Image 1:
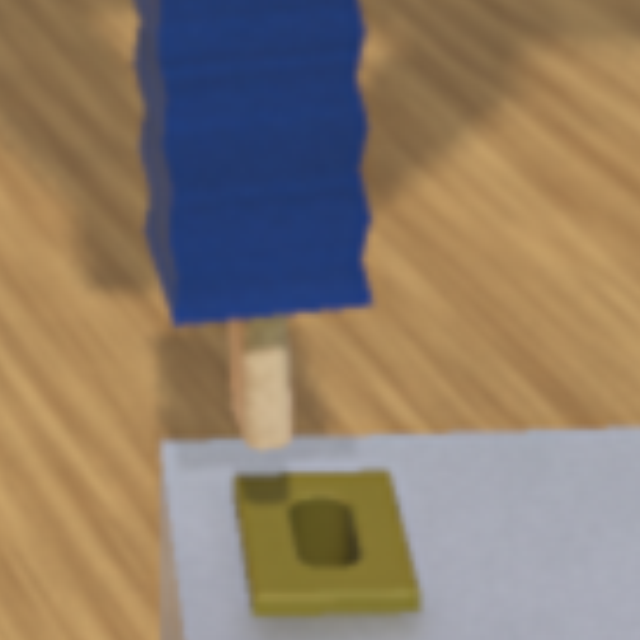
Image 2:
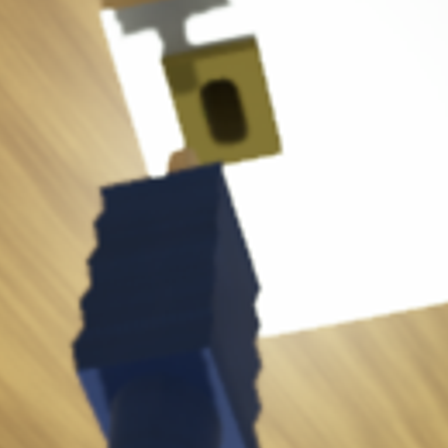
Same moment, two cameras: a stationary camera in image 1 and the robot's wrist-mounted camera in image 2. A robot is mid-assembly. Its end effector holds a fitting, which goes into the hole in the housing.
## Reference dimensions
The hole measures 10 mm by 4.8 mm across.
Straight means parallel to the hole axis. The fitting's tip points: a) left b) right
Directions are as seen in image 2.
b
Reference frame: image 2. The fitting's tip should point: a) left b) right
a
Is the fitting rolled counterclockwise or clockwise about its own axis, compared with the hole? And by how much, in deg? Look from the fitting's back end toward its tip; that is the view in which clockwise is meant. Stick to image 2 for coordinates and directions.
counterclockwise, 3 deg
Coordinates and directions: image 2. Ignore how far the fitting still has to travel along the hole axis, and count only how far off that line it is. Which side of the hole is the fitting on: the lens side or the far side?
the far side
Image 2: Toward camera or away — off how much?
1.7 mm away from the camera.
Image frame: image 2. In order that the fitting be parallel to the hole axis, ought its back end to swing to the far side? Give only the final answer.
yes
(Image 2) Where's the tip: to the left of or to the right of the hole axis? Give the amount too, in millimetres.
left, 4.8 mm
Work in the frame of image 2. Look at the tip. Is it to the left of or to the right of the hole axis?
left
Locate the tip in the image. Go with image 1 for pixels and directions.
(262, 424)
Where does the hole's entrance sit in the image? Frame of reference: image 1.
(324, 529)
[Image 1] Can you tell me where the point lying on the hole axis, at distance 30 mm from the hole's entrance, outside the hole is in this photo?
(337, 175)
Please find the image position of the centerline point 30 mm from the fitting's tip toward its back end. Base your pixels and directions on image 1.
(243, 39)
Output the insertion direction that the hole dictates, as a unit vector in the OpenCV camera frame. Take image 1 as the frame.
[0.01, 0.86, 0.51]
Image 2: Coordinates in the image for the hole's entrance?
(224, 112)
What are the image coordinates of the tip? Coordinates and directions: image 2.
(188, 176)
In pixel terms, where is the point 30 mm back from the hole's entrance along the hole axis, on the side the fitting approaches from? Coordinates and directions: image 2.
(236, 275)
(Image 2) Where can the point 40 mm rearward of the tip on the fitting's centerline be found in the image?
(168, 405)
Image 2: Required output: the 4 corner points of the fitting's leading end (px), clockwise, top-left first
(165, 150), (192, 144), (211, 201), (184, 206)
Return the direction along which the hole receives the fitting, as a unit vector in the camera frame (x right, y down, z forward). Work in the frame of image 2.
[0.00, -0.58, 0.82]
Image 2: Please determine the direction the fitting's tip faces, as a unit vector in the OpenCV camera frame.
[0.08, -0.51, 0.85]
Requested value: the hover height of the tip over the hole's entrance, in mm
10.1 mm
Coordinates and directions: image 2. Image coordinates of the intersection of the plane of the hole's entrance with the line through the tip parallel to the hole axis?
(186, 126)
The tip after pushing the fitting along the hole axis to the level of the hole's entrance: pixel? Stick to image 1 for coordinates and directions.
(259, 538)
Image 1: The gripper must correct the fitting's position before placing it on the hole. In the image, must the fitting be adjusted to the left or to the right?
To the right
